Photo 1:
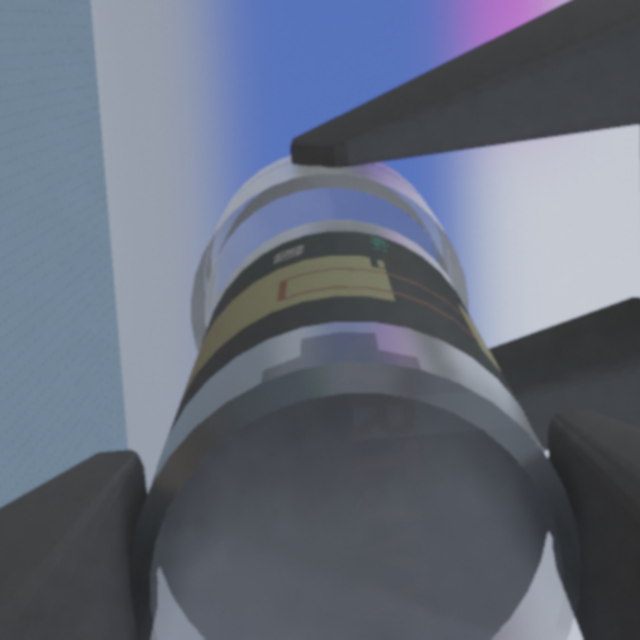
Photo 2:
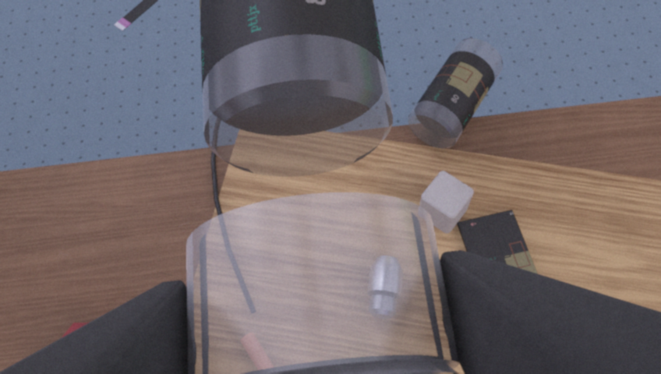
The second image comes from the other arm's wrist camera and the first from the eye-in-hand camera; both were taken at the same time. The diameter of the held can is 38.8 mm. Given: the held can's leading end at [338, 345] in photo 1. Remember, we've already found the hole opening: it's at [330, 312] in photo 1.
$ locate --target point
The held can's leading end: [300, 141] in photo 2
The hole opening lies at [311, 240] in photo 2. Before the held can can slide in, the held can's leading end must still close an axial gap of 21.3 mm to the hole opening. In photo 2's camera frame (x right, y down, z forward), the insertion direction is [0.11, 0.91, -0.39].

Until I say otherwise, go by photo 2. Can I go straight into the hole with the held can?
Yes. It's lined up and straight, so push it straight in.
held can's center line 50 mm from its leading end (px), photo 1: [348, 466]
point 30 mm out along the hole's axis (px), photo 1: [333, 361]
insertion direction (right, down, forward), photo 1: [-0.05, -0.20, 0.98]
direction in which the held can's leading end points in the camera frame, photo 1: [-0.05, -0.20, 0.98]
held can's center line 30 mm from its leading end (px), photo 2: [288, 23]
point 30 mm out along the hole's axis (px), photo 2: [297, 106]
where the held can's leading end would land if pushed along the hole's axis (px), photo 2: [310, 239]
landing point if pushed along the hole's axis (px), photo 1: [336, 312]
